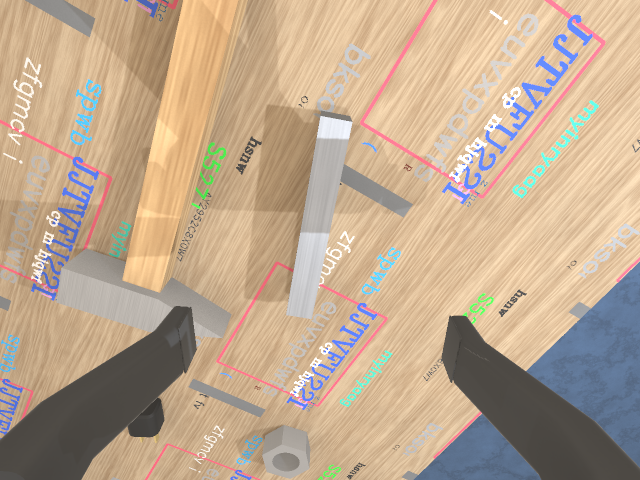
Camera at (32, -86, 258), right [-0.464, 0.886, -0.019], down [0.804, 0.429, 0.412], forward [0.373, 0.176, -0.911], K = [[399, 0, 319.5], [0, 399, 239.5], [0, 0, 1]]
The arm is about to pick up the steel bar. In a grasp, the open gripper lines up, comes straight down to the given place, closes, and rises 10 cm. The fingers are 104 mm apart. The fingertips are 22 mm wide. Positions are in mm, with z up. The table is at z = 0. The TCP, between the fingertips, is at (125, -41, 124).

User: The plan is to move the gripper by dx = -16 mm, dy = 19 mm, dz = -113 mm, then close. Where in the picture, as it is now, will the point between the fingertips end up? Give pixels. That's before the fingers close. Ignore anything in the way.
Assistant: (359, 221)

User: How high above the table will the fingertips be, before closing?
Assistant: 10 mm

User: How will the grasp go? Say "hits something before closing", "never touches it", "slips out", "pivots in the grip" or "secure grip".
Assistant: secure grip
